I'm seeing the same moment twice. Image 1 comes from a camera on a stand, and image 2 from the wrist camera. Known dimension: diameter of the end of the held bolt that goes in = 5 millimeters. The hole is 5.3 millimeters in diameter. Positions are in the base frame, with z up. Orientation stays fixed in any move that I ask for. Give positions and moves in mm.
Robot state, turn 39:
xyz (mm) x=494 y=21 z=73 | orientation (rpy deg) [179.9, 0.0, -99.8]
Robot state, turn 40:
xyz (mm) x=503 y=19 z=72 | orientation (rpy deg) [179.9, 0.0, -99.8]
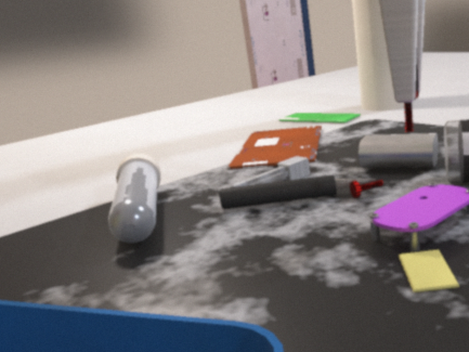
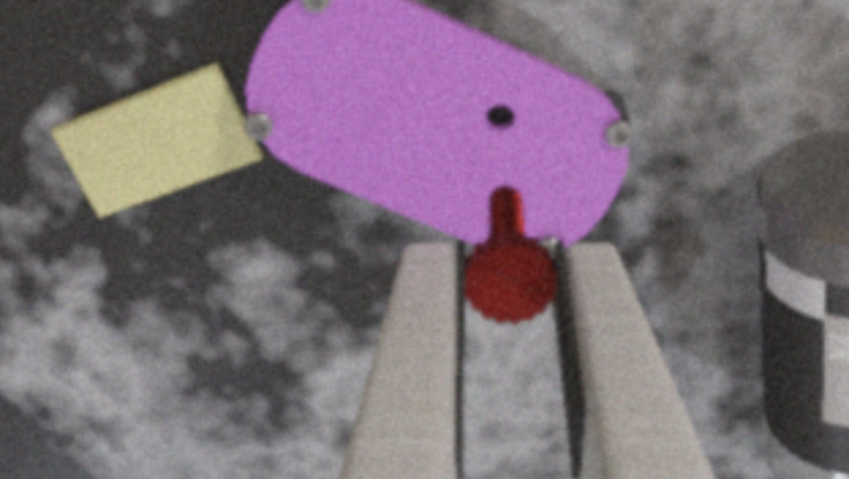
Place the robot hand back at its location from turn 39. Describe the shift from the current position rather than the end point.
x=-9 y=2 z=1
